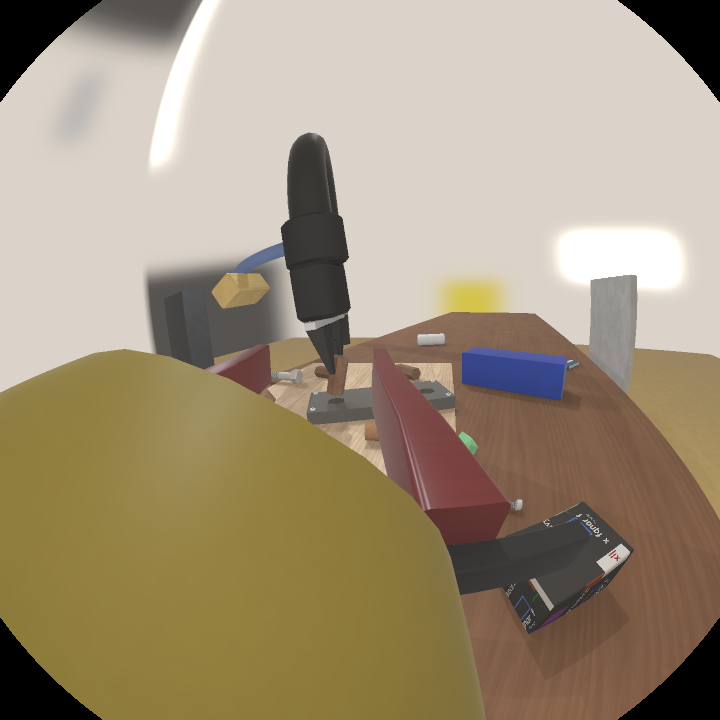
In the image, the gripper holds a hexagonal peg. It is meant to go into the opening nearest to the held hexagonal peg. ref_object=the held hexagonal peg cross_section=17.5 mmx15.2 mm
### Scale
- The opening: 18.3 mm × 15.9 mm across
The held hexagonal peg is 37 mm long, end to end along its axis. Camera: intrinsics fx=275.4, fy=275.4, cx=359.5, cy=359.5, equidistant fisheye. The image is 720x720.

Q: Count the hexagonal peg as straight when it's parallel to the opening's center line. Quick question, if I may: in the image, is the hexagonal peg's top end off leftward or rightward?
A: It is off 13° rightward.
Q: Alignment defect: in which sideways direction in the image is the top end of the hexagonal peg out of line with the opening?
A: Right
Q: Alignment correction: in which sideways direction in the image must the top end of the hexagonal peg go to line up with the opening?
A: Left
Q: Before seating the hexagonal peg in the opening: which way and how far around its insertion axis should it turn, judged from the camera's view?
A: counterclockwise 17°
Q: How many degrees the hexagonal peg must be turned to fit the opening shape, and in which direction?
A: 17° counterclockwise
